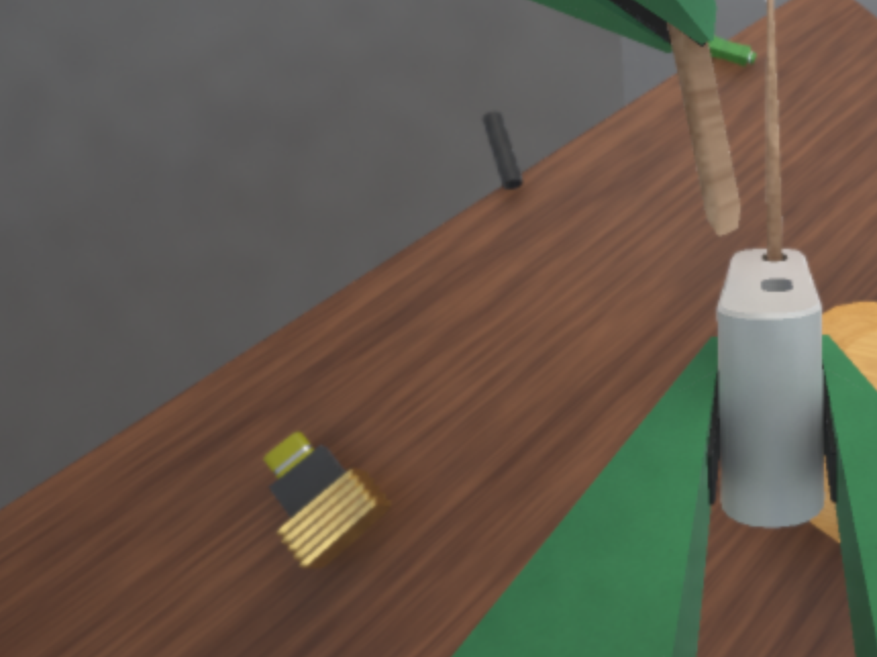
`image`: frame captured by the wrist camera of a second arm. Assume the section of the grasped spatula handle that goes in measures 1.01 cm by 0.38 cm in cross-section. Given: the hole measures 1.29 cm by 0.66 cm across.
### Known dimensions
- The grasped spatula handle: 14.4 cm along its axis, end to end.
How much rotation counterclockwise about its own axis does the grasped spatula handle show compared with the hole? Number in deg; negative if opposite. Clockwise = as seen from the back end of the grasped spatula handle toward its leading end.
-30

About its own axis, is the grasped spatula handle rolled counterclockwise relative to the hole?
No

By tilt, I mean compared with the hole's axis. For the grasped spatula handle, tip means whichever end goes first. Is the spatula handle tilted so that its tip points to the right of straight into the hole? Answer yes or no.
yes

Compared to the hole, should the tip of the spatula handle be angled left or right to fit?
Left.

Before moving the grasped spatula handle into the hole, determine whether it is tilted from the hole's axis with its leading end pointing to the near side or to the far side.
Far side
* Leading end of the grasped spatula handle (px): x=727, y=231
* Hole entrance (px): x=776, y=284
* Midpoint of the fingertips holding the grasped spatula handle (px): x=695, y=29
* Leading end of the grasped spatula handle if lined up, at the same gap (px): x=775, y=231
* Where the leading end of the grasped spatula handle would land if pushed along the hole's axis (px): x=728, y=283
